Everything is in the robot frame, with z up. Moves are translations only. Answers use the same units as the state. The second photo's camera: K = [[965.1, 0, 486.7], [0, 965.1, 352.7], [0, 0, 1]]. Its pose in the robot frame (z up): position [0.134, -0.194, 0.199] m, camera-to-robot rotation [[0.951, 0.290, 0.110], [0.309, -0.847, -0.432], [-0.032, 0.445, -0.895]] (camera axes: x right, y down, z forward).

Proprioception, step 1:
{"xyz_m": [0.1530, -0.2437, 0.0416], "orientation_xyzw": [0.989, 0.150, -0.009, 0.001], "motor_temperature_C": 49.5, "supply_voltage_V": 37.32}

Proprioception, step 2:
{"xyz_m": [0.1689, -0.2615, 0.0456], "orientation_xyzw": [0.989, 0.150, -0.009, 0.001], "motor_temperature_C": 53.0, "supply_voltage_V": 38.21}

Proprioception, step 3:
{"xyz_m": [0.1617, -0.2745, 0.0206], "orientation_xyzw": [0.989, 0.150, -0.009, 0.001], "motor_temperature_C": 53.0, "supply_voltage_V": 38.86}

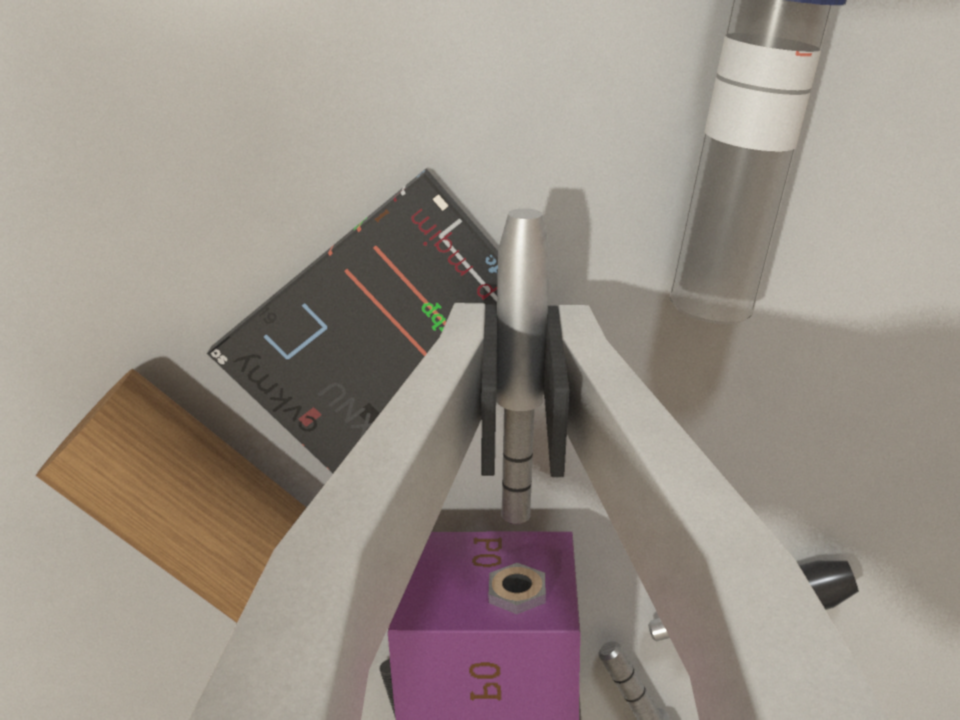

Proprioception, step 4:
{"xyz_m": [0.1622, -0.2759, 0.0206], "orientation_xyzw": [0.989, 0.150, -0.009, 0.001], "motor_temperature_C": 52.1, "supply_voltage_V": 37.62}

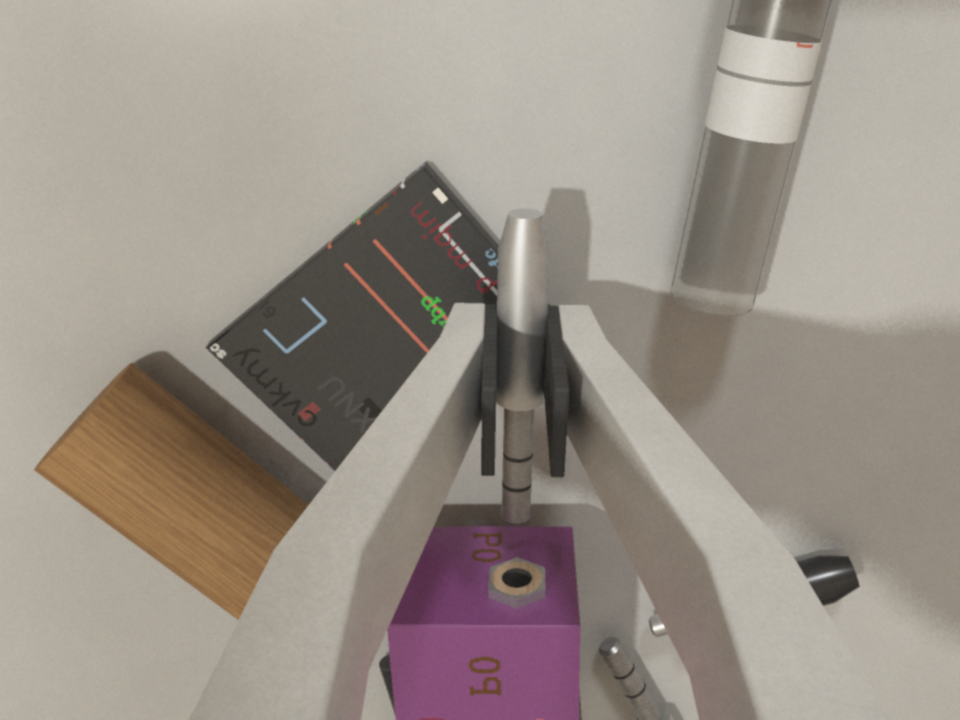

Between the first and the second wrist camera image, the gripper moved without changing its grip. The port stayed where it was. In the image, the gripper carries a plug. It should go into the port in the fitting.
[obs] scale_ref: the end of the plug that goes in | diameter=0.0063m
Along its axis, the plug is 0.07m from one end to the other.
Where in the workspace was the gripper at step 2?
[0.1689, -0.2615, 0.0456]
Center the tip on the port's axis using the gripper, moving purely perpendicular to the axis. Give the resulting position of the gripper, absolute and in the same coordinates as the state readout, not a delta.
[0.1624, -0.2758, 0.0303]
